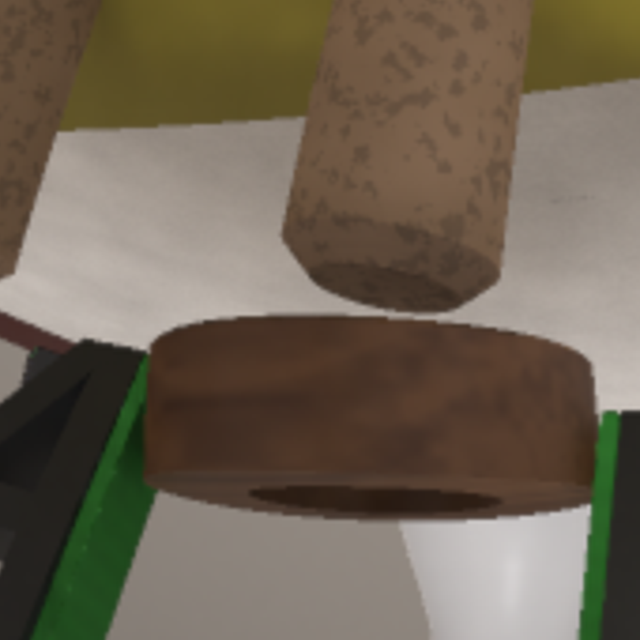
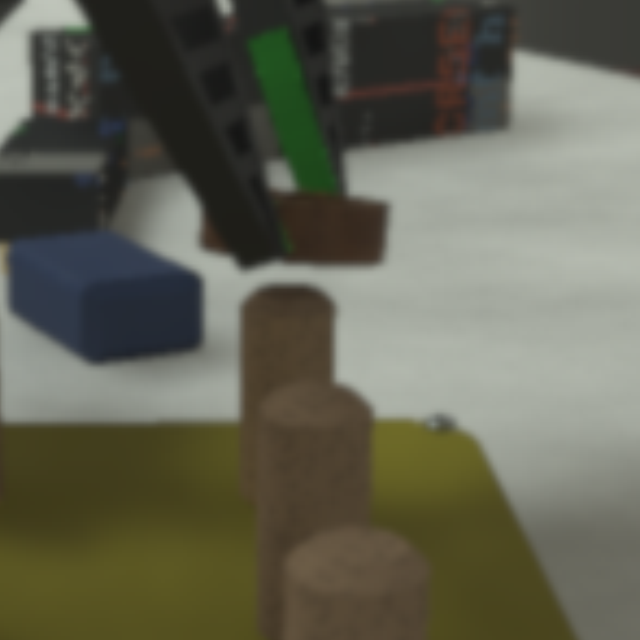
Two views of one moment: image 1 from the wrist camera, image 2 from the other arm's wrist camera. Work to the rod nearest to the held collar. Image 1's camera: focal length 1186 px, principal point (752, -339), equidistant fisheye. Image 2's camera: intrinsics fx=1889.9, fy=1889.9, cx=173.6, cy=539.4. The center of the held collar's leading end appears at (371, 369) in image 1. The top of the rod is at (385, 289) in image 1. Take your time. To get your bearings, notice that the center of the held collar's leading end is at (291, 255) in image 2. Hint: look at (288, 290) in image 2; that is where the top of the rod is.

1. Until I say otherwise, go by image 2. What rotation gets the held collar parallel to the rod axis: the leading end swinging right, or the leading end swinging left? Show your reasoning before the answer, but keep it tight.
Leading end at (291, 255)
10 mm back along its center line: (297, 181)
If it were straight, that would be at (292, 182)
The difference has a component of 5.7 px right
At about 7.41 px/mm, that's 5.7 / 7.41 = 0.8 mm
Its tail end leans asin(0.8 / 10) = 5° that way, so its leading end points left
=> right
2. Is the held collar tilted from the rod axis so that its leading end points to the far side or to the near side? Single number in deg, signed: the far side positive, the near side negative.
-7
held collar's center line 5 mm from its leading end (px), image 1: (373, 451)
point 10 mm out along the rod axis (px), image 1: (363, 448)
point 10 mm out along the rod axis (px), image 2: (289, 218)
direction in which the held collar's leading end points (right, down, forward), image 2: [-0.08, 0.96, 0.25]
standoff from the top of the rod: 5.0 mm
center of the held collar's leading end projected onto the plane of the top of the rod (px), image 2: (290, 291)
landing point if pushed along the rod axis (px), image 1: (382, 291)
